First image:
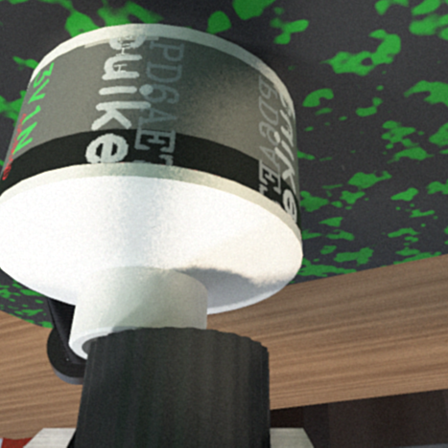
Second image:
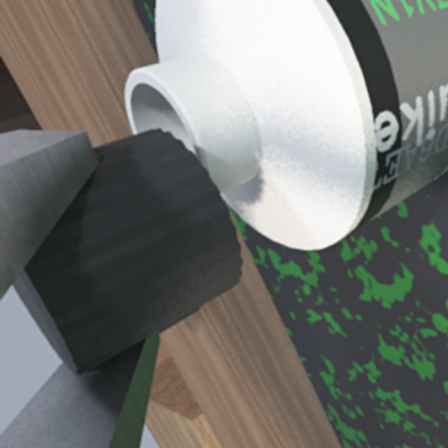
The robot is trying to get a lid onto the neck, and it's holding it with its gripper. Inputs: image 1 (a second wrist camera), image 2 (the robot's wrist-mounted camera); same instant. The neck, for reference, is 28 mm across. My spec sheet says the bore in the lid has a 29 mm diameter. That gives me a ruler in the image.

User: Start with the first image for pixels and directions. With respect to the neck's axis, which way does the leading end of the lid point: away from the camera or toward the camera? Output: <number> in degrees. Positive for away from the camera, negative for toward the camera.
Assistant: -2.1
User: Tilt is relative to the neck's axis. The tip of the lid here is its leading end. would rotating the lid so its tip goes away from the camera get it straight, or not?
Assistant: yes
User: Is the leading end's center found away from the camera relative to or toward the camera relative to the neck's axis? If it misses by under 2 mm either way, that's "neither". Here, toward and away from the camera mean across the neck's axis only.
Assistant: toward
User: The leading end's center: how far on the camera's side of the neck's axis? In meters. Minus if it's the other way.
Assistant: +0.013
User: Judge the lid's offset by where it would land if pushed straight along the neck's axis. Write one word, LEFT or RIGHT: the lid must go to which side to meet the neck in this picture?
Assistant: LEFT
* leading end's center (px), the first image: (180, 352)
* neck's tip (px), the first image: (137, 351)
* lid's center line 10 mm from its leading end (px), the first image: (176, 409)
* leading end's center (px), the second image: (190, 211)
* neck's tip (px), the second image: (163, 140)
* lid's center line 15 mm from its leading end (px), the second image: (112, 246)
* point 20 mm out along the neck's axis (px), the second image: (57, 178)
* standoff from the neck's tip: 0.004 m
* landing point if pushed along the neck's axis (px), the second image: (207, 204)
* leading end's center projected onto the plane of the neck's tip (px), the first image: (181, 333)
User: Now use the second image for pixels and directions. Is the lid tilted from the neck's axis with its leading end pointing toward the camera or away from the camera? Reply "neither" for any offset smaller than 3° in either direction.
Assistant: neither
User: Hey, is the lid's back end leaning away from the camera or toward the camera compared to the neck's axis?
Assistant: away
